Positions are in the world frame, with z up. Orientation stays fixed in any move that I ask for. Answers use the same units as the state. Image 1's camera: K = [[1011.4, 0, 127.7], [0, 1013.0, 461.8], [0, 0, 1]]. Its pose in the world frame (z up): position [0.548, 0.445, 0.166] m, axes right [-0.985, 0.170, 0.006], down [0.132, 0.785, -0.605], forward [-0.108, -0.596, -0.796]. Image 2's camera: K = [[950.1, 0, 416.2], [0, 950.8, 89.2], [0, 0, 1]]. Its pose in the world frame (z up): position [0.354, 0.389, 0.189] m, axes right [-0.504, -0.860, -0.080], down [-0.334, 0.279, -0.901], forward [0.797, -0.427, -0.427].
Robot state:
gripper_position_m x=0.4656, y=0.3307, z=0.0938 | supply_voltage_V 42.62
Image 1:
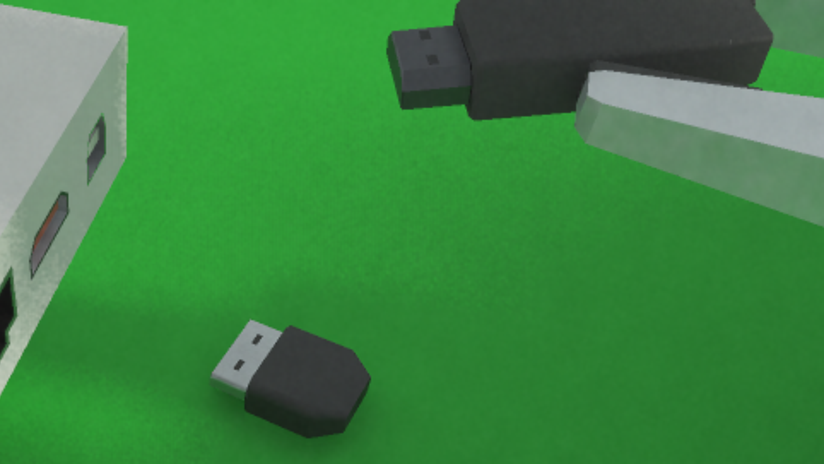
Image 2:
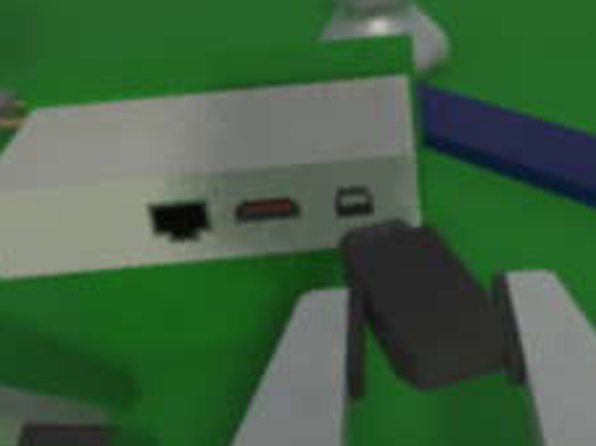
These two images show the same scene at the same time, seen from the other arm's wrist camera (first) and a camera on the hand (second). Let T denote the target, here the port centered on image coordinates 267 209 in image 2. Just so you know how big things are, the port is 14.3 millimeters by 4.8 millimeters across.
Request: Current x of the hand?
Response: 0.4656 m
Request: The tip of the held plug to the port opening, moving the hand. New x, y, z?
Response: x=0.5141, y=0.3352, z=0.0761
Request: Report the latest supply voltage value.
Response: 42.62 V
